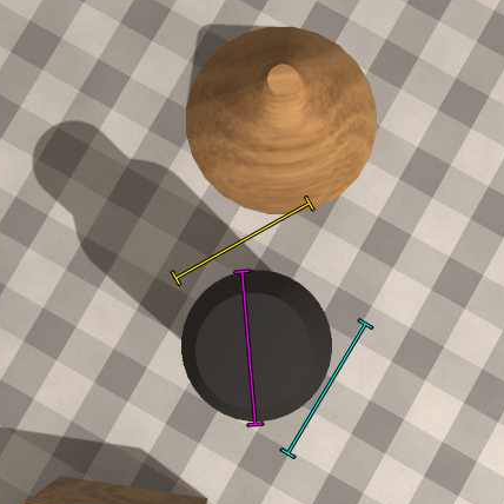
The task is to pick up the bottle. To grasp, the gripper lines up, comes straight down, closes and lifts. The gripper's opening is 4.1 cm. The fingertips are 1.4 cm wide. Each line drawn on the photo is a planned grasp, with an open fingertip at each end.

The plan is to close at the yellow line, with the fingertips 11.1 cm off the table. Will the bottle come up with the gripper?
No.
